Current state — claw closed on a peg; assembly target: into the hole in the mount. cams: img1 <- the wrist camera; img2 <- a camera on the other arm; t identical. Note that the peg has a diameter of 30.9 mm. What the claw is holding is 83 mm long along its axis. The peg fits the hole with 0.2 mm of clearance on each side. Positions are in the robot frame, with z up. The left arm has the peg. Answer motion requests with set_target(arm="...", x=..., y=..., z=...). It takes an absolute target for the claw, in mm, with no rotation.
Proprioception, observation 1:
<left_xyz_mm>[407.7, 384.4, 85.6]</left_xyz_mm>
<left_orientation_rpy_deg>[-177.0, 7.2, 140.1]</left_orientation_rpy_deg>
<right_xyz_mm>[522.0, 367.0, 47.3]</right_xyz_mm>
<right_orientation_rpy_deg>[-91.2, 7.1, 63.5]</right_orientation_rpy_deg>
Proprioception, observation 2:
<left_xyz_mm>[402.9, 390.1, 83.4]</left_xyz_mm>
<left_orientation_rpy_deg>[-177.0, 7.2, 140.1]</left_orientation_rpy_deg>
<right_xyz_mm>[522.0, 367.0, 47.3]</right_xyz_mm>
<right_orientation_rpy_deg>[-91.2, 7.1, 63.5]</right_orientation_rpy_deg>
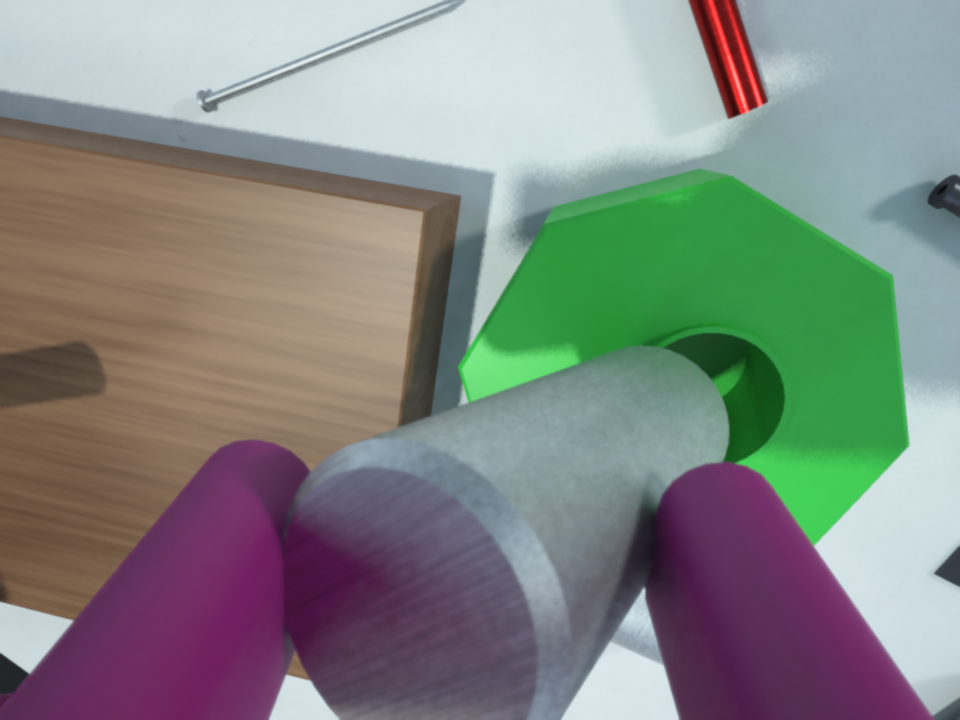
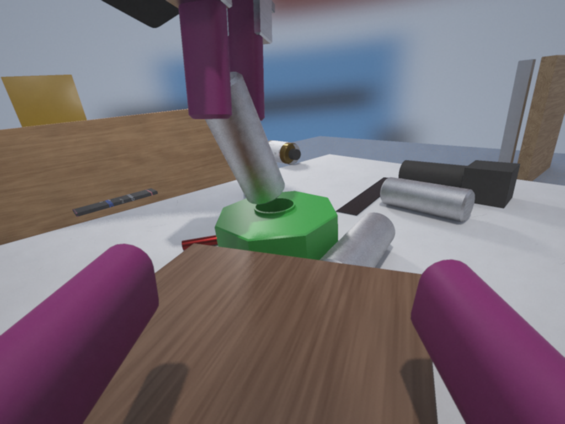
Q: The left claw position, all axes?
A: [402.9, 390.1, 83.4]
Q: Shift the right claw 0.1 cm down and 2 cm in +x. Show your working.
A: Now at [522.0, 367.0, 47.3]
Move by [20.0, 0.0, -1.0]
x: 522.0 + 20.0 = 542.0
y: 367.0 + 0.0 = 367.0
z: 47.3 - 1.0 = 46.3
Final answer: set_target(arm="right", x=542.0, y=367.0, z=46.3)
